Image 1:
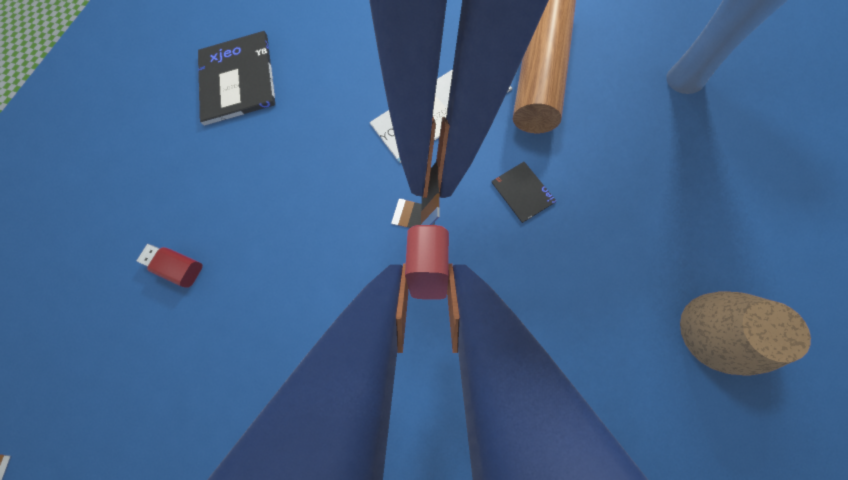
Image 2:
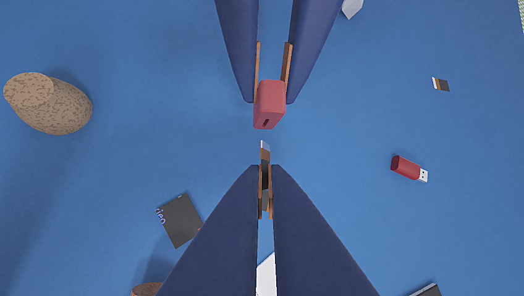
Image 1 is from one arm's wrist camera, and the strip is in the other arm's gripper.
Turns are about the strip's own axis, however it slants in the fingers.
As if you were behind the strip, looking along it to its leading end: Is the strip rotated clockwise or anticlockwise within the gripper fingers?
anticlockwise

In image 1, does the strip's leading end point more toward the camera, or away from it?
toward
